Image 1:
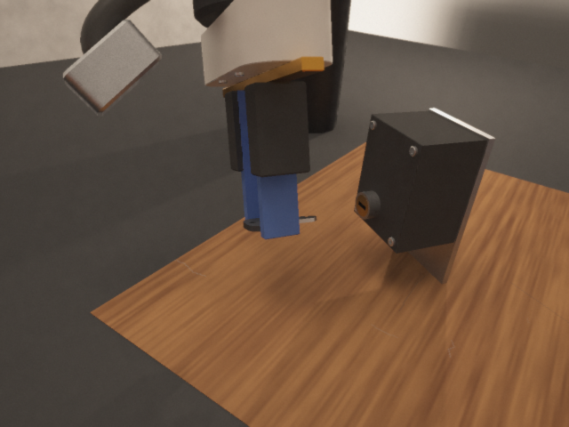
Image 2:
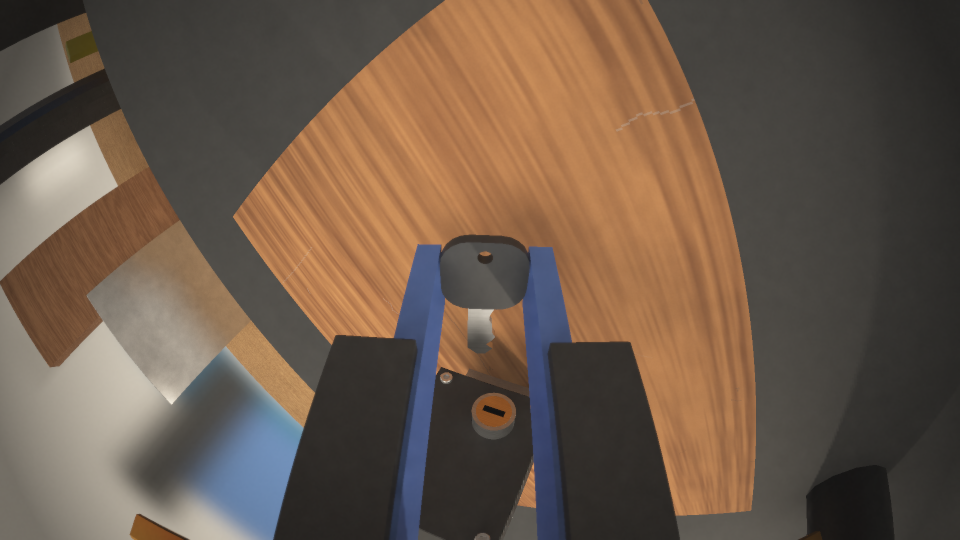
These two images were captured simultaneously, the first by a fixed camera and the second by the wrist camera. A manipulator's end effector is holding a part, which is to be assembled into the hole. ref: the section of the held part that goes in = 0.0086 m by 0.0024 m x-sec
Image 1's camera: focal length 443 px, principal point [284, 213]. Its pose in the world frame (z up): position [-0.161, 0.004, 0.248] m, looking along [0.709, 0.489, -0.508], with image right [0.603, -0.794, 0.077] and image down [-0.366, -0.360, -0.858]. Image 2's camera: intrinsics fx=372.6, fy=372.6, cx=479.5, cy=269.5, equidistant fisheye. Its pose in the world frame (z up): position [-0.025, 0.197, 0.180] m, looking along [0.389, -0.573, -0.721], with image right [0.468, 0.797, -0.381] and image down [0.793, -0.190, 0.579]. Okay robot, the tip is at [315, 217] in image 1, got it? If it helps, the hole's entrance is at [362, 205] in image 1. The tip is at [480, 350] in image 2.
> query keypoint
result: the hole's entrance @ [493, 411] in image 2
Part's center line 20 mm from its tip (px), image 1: [285, 221]
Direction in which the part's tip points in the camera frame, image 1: [0.93, -0.10, 0.34]
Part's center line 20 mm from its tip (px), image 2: [482, 309]
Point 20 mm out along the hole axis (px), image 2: [496, 384]
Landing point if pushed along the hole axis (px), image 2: [479, 406]
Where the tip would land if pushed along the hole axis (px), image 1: [367, 210]

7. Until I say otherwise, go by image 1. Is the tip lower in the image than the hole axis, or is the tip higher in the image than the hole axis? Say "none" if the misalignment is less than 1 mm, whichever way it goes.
Lower

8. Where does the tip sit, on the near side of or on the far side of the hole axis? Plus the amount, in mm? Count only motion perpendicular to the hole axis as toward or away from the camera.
5 mm to the near side

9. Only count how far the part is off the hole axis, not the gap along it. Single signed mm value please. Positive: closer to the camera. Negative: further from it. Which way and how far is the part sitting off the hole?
5

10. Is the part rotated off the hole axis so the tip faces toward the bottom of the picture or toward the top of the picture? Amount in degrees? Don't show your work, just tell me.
1.4 deg down

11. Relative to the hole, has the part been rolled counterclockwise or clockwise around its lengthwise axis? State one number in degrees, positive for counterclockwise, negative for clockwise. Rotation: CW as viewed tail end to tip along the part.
21.0
